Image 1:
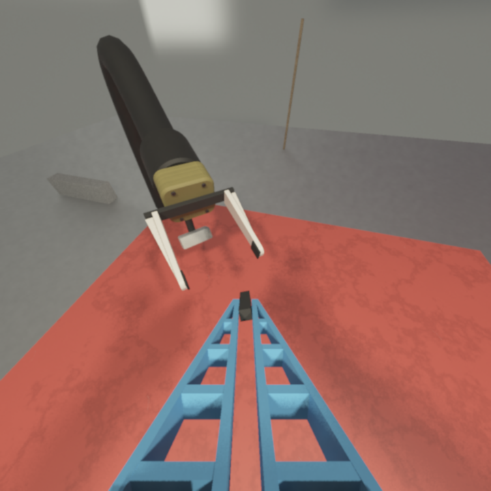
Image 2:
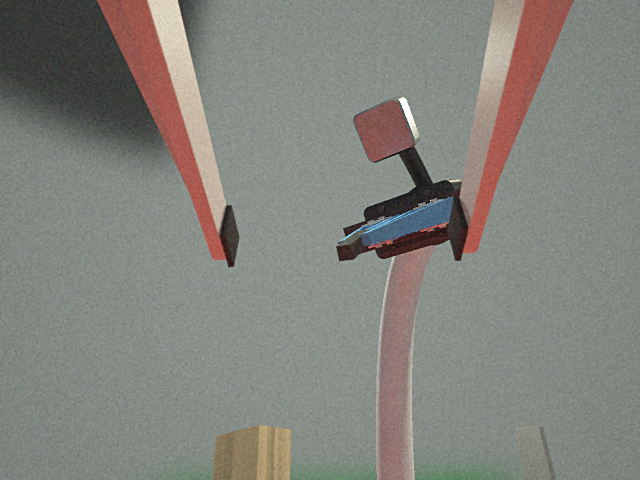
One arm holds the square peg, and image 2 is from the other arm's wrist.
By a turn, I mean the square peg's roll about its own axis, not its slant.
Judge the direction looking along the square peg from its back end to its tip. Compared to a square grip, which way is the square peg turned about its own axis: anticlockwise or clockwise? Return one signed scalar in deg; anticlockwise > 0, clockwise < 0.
10
